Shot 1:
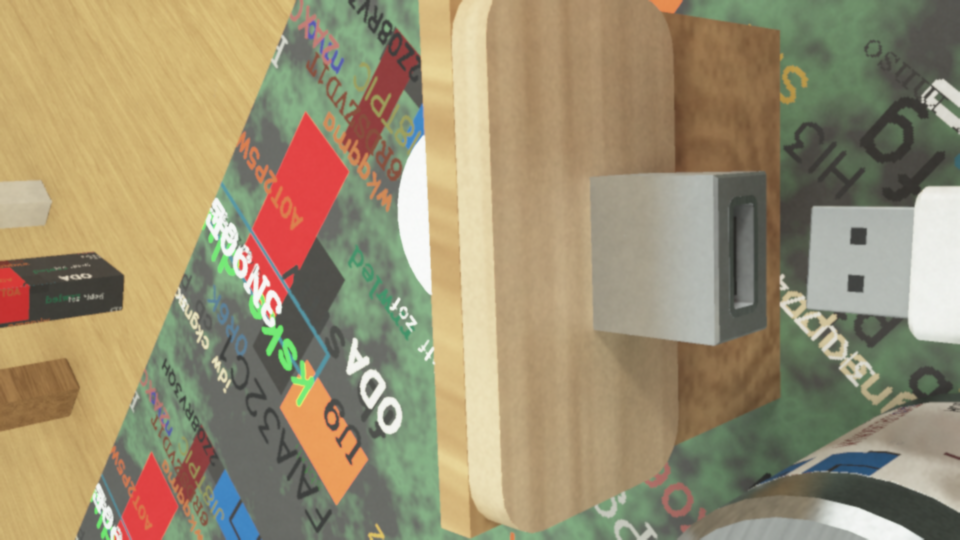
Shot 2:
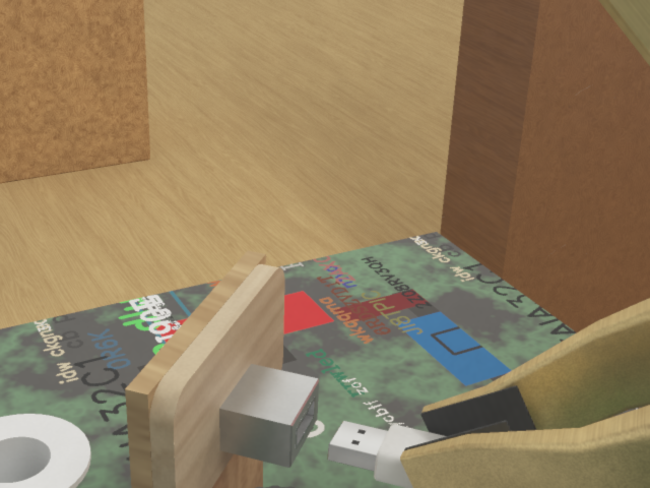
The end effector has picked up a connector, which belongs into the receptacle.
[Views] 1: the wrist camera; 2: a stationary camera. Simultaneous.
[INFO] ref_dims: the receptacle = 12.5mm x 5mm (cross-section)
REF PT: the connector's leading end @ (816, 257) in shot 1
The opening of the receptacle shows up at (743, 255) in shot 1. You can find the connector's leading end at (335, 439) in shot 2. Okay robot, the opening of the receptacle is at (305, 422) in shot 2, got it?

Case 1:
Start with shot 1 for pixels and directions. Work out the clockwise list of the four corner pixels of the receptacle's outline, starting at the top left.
(732, 205), (753, 203), (753, 303), (733, 309)
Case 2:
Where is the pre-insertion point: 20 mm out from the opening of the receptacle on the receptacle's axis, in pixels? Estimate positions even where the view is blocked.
(916, 264)
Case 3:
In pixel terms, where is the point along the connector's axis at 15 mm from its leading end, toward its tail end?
(953, 264)
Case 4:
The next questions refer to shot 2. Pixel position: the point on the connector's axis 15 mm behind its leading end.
(395, 454)
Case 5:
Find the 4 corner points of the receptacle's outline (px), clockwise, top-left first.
(314, 399), (313, 416), (296, 446), (297, 429)
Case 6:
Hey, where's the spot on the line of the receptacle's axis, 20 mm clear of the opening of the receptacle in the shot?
(385, 441)
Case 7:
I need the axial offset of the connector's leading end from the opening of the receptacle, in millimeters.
7.7 mm
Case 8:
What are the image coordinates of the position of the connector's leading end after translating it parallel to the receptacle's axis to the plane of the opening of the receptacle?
(304, 432)
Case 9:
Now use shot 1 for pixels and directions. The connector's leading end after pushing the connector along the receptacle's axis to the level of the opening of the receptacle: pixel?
(755, 254)
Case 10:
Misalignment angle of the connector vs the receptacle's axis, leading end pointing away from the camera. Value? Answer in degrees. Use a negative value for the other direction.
0
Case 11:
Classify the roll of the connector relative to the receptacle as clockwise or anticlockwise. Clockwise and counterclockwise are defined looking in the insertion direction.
clockwise
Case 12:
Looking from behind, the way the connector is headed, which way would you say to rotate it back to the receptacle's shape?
Counterclockwise.
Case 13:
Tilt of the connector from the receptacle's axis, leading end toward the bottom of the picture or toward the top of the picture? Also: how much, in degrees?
0 deg
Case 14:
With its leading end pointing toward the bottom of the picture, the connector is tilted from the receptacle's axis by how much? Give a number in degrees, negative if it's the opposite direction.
0
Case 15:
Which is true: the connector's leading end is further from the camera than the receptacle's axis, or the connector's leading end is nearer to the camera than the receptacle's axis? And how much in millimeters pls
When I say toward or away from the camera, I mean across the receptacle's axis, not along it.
further, 2.9 mm
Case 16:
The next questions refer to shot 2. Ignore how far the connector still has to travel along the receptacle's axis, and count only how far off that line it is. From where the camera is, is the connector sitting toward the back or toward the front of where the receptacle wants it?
back
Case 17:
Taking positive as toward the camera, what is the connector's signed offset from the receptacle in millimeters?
-1.7 mm
